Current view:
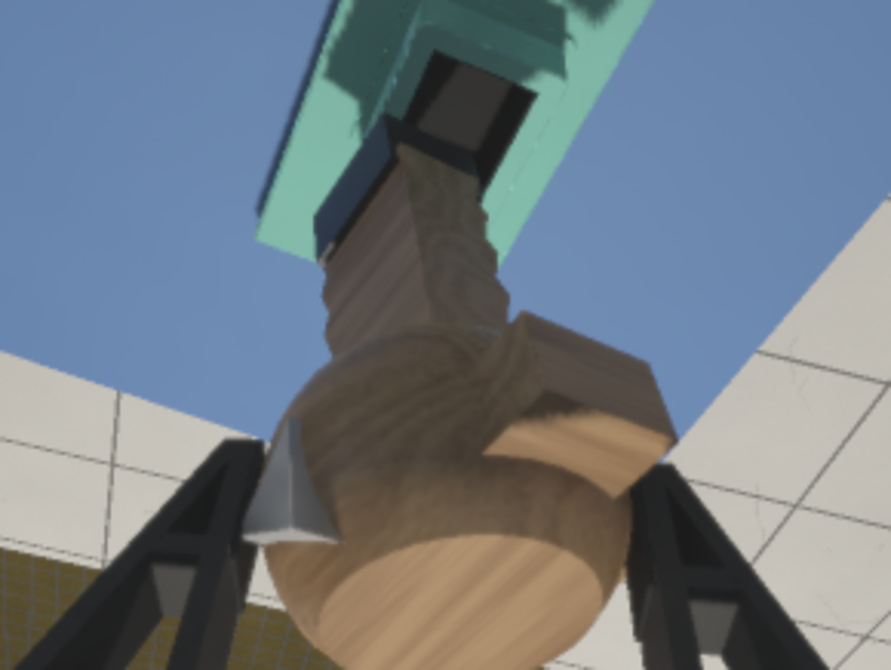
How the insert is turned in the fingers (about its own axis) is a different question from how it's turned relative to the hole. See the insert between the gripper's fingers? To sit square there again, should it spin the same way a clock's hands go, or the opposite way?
It should spin the opposite way to a clock's hands, by 31.9°.
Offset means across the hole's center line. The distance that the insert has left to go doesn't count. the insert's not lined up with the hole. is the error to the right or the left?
to the left
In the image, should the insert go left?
No
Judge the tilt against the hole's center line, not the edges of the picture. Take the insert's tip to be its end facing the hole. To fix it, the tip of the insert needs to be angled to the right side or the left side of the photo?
It needs to be angled to the right side.
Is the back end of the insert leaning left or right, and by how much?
Right, 10.6°
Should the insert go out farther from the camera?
No
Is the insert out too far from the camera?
Yes
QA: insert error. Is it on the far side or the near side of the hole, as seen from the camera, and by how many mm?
Far side, 5.1 mm
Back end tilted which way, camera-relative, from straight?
Away from the camera.
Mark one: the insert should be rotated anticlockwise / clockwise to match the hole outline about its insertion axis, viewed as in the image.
anticlockwise
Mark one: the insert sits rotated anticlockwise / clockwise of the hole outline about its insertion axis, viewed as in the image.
clockwise
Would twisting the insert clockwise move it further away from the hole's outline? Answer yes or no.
Yes
